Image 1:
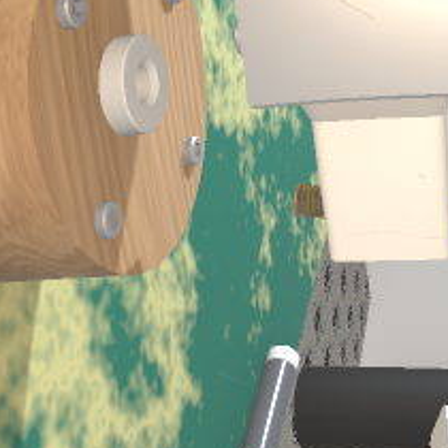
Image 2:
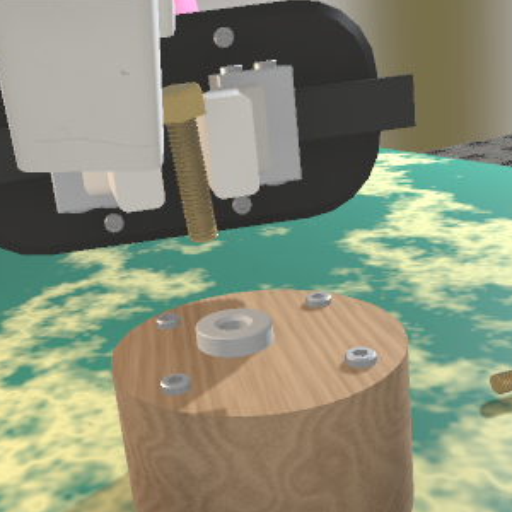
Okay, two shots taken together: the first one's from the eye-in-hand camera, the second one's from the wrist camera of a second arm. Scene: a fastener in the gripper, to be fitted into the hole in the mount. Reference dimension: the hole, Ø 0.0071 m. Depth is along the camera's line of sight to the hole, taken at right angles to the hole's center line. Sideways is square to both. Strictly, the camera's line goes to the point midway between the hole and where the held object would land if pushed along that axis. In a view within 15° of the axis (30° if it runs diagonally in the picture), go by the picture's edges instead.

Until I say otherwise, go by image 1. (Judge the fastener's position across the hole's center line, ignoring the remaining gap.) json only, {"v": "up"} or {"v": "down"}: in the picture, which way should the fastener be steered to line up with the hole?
{"v": "up"}

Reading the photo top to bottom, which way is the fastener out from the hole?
Toward the bottom
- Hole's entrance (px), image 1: (147, 82)
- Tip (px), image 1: (298, 199)
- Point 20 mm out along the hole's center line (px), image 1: (251, 71)
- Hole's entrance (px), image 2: (233, 322)
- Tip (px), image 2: (204, 237)
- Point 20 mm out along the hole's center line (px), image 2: (224, 242)
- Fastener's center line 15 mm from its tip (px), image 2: (189, 165)
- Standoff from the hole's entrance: 28 mm
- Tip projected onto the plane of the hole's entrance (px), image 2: (219, 365)
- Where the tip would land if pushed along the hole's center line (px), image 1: (152, 207)
